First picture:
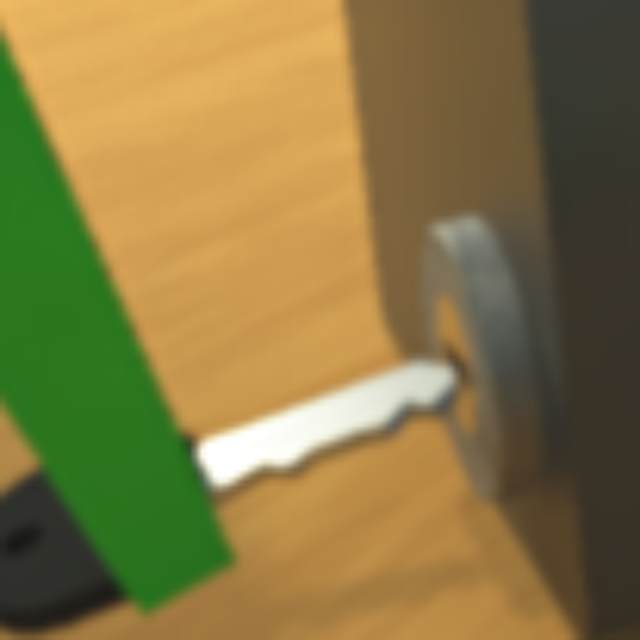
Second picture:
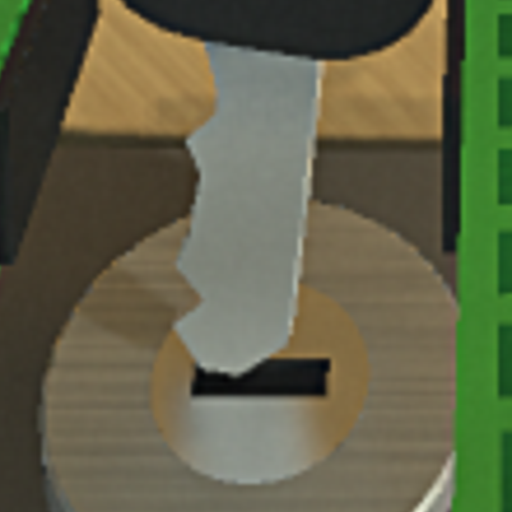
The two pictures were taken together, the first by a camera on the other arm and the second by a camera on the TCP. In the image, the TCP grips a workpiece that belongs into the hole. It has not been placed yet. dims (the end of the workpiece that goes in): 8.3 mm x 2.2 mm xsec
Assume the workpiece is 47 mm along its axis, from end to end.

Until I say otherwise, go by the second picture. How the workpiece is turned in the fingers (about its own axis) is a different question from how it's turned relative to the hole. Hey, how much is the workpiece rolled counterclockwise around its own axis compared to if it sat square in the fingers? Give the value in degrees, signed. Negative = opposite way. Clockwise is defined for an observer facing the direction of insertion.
-7.3

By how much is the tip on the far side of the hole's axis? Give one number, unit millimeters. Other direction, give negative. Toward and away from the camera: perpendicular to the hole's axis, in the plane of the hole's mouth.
1.0

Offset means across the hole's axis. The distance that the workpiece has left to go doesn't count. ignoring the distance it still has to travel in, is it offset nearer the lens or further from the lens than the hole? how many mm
further from the lens, 1.0 mm

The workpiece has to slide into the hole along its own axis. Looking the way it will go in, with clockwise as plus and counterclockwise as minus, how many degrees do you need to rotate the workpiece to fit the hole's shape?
-8.4°

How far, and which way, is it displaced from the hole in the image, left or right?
2.4 mm left

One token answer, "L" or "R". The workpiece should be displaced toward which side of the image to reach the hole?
R

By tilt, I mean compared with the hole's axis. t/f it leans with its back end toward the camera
false

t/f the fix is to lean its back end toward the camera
true
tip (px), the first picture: (454, 382)
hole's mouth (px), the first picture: (457, 364)
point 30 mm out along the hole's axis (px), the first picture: (155, 435)
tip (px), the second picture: (224, 358)
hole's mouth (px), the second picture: (260, 377)
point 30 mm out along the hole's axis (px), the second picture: (262, 56)
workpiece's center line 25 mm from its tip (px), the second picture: (258, 37)
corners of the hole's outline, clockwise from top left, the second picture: (195, 357), (330, 357), (327, 398), (189, 398)
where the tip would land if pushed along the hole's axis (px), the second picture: (224, 367)
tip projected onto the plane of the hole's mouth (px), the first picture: (464, 379)

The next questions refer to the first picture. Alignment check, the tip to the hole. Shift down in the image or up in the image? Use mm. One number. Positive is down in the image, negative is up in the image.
-1.7

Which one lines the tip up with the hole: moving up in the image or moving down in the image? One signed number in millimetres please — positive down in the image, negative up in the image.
-1.7

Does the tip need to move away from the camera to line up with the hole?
yes

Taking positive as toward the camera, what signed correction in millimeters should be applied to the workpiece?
-1.9 mm
